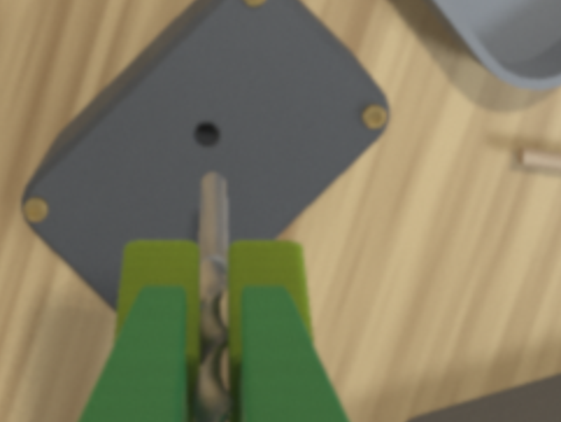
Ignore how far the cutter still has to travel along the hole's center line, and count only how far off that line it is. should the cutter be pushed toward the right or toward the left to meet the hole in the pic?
toward the left
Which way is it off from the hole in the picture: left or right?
Right
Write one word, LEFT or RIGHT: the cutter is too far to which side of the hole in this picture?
RIGHT
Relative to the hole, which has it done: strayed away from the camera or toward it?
toward
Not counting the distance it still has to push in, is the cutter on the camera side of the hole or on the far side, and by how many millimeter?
On the camera side, 3.1 mm.
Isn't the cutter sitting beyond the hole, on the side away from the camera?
No
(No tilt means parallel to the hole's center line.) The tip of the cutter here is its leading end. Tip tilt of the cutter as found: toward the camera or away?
As found, the tip is tilted 3° toward the camera.
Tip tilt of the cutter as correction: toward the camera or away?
As correction, the tip should be tilted 3° away from the camera.
